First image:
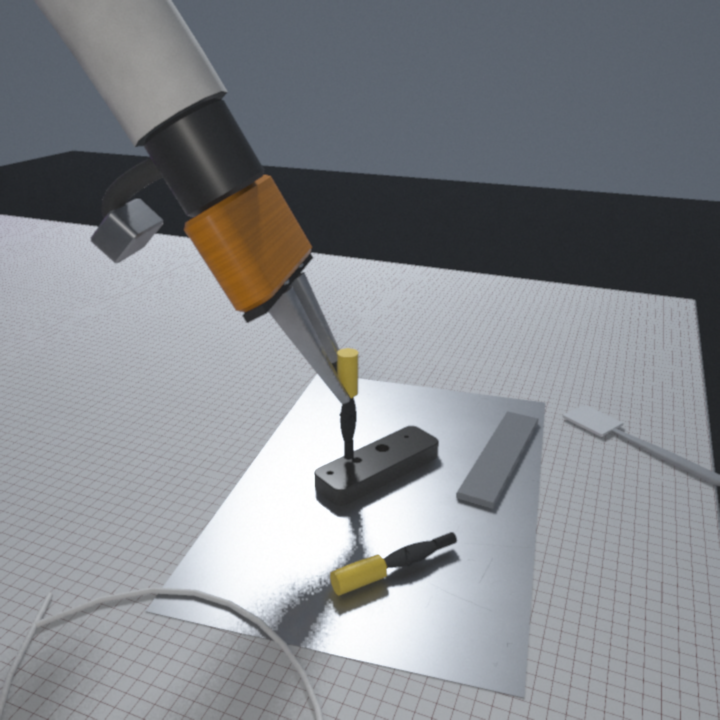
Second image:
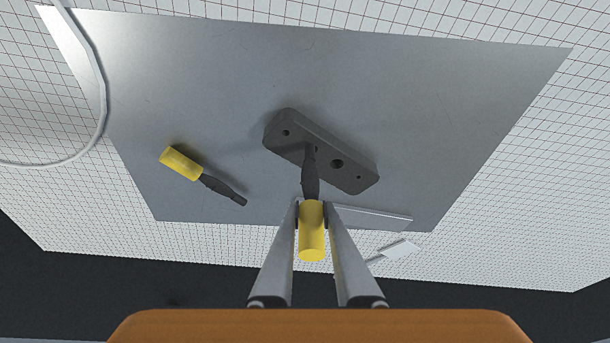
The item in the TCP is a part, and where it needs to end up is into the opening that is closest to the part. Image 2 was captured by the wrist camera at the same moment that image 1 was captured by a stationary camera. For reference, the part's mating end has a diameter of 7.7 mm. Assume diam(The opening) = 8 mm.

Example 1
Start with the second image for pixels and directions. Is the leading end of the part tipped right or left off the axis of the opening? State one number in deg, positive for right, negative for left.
0.0

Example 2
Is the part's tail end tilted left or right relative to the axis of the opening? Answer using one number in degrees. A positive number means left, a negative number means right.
0.0

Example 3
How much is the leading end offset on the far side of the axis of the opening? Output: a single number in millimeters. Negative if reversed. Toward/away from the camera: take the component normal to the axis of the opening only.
-6

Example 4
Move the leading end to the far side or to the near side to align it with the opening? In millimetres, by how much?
6 mm to the far side

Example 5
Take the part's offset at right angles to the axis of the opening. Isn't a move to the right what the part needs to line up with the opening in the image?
Yes

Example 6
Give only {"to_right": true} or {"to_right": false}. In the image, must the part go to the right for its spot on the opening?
{"to_right": true}
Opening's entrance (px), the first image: (356, 460)
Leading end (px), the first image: (348, 457)
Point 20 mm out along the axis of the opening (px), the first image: (356, 437)
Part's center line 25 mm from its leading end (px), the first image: (348, 427)
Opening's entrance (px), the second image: (312, 149)
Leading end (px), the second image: (309, 146)
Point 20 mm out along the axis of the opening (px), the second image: (313, 168)
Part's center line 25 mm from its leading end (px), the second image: (310, 171)
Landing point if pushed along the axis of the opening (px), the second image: (309, 143)
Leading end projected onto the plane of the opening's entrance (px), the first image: (348, 461)

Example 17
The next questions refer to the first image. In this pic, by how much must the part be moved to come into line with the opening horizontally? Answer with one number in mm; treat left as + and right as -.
-6 mm
